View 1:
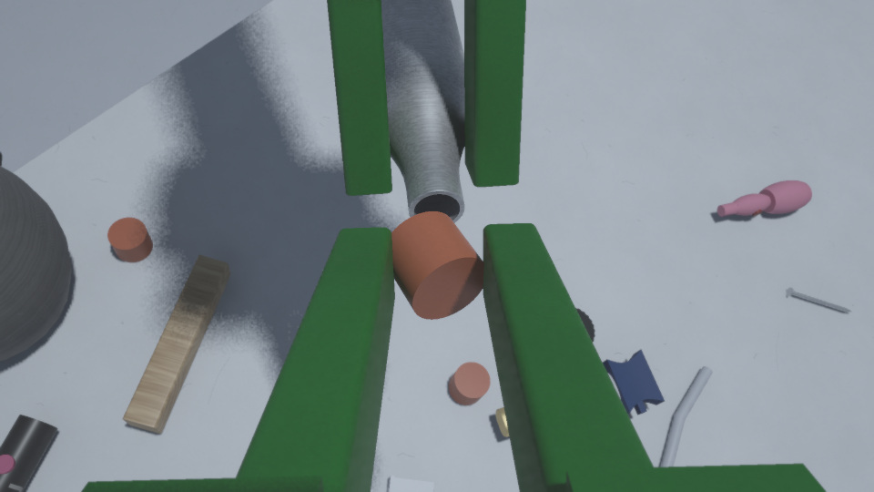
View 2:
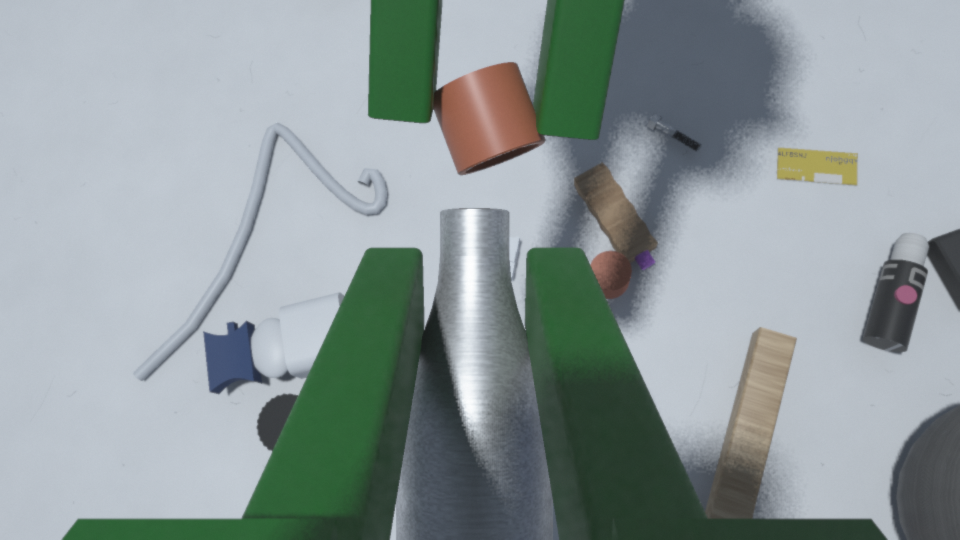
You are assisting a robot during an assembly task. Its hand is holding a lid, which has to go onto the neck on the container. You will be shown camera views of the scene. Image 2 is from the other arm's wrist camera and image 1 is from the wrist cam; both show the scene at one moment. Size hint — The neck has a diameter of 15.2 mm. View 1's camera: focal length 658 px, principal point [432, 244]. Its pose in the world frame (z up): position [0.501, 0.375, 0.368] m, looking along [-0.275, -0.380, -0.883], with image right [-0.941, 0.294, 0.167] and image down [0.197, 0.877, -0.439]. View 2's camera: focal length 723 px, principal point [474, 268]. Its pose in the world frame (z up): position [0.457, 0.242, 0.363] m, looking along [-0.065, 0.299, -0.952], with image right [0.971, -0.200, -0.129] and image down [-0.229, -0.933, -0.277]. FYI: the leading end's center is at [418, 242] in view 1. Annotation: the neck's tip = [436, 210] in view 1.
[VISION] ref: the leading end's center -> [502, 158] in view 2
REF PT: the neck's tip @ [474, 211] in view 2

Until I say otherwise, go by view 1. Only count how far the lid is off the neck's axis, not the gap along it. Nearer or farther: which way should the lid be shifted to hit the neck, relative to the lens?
Farther

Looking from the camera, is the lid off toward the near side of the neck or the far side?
Near side

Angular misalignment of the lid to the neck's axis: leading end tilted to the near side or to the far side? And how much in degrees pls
Far side, 1°

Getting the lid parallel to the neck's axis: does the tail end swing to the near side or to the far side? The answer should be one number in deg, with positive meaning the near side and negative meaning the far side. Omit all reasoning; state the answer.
-1

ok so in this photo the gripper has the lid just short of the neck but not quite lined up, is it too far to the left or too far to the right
too far to the left

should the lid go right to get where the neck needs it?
yes

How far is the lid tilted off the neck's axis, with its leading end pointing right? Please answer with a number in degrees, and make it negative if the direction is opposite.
-21

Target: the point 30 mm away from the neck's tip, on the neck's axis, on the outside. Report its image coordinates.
[450, 301]

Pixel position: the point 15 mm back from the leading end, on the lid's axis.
[445, 282]

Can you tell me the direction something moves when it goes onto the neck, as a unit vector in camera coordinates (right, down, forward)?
[-0.11, -0.75, 0.65]

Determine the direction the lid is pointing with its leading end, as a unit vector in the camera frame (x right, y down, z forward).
[-0.45, -0.64, 0.62]

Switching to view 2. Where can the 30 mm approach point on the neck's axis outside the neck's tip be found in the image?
[474, 74]

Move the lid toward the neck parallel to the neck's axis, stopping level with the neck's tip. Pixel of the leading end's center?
[502, 210]

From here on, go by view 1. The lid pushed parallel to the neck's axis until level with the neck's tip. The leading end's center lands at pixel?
[414, 210]

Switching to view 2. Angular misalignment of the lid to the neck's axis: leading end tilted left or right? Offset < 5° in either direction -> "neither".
Right

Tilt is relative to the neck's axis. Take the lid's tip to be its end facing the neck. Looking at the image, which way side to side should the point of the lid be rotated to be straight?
Left
